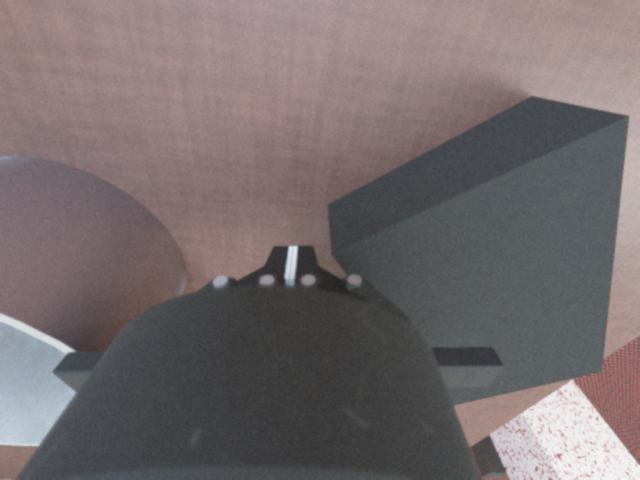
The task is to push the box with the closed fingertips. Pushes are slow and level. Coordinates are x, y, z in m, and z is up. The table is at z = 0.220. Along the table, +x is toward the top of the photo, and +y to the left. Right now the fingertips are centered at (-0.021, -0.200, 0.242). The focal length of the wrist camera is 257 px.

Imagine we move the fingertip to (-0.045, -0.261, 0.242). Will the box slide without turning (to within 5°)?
No.

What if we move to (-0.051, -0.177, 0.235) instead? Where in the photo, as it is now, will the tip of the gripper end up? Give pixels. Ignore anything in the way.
(252, 296)

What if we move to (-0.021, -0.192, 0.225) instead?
(278, 235)
